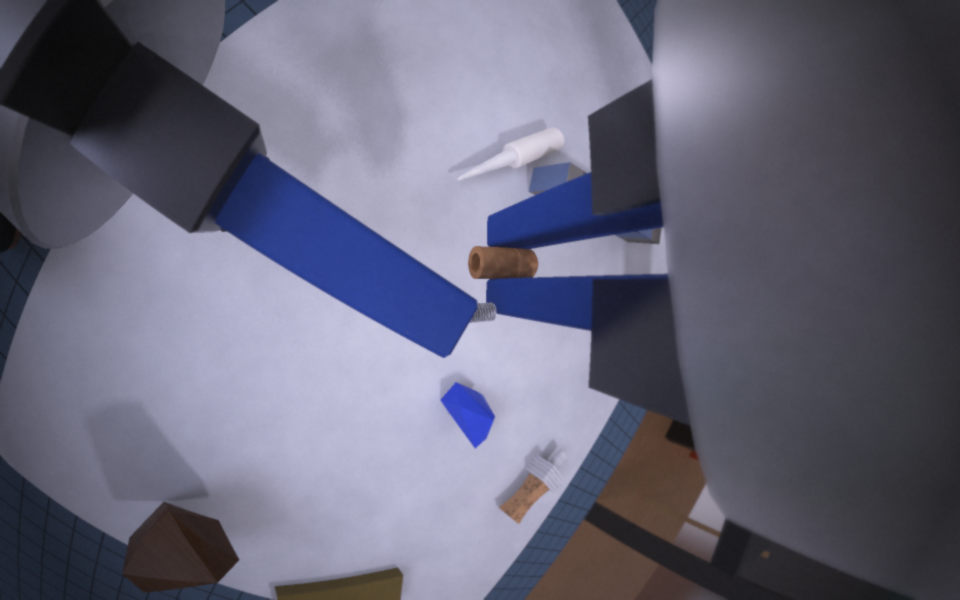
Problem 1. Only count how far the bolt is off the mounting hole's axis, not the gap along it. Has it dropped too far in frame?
Yes
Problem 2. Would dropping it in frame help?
No
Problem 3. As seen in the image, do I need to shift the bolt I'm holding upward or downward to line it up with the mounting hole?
upward
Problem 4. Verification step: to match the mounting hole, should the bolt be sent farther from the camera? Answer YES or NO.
YES
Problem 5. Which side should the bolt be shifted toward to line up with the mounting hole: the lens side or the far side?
the far side
